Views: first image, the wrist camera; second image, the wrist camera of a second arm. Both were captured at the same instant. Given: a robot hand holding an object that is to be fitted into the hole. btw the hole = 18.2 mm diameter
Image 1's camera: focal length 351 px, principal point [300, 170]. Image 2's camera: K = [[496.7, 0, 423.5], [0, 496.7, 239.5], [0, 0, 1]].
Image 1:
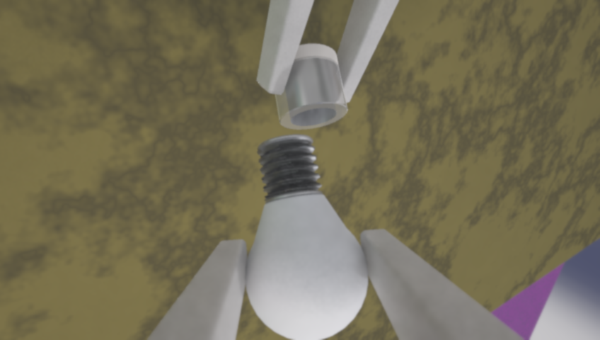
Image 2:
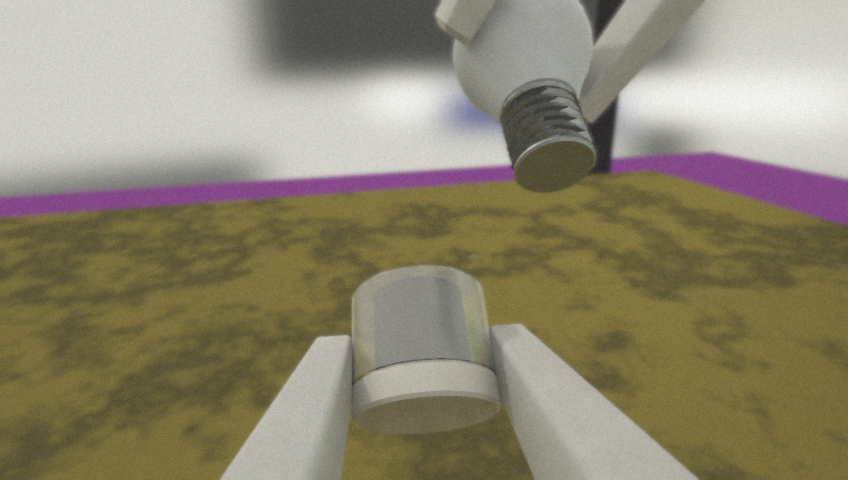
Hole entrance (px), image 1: [313, 117]
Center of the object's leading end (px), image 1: [284, 143]
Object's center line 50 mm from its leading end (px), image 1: [314, 324]
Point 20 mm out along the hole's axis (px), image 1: [322, 167]
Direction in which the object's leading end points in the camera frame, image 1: [-0.17, -0.96, 0.21]
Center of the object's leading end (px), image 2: [555, 168]
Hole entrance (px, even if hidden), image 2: [417, 297]
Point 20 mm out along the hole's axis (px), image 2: [411, 219]
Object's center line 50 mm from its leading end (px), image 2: [511, 20]
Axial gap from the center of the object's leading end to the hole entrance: 18 mm
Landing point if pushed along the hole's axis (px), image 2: [577, 242]
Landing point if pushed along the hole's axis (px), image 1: [275, 87]
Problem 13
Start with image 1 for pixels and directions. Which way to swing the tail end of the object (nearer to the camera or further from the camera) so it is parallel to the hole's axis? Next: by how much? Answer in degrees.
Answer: 0 degrees
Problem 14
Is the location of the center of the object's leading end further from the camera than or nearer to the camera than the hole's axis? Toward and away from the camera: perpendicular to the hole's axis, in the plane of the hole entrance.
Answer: Nearer
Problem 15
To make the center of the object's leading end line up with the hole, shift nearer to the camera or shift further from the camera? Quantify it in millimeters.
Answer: Further, 32 mm
